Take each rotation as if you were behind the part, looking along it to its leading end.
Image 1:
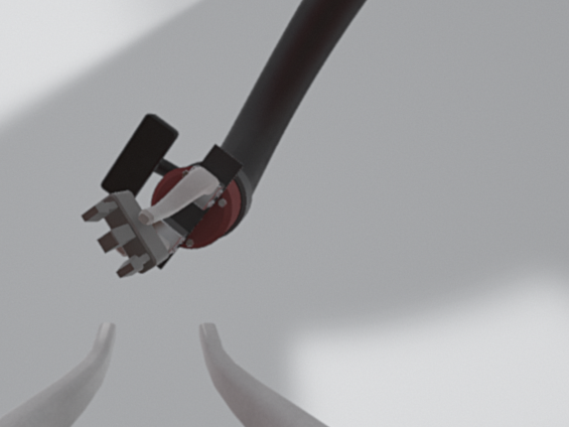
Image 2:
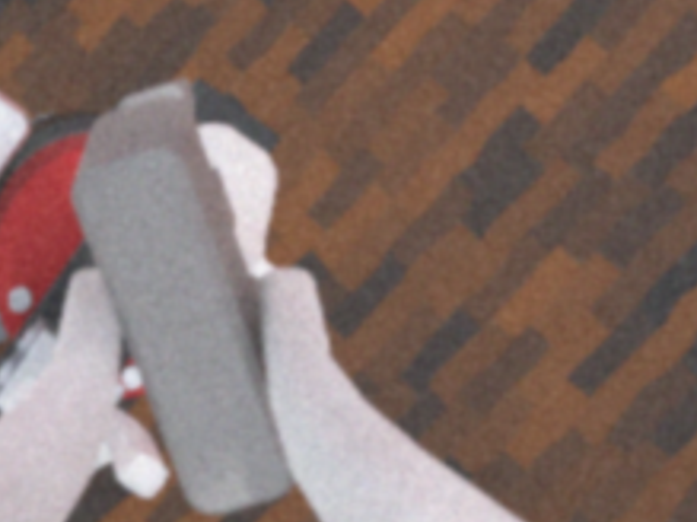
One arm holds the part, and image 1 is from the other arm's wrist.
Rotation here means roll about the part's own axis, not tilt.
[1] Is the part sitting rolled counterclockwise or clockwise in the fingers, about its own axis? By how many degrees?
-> Counterclockwise, 19°

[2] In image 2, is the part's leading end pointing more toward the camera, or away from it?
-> Away
